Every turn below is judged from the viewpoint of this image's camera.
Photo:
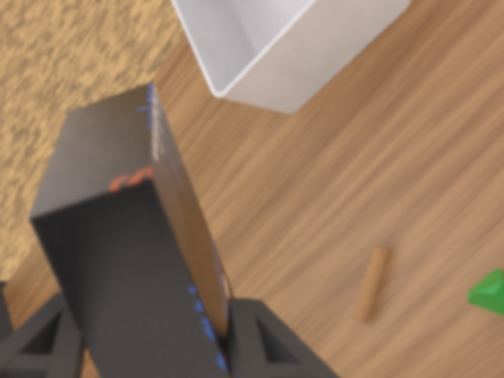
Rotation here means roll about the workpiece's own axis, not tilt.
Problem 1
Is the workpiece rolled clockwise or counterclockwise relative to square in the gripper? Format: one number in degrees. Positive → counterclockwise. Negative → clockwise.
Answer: +23

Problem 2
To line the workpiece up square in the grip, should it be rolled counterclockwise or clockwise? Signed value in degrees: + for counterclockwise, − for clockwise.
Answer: -23
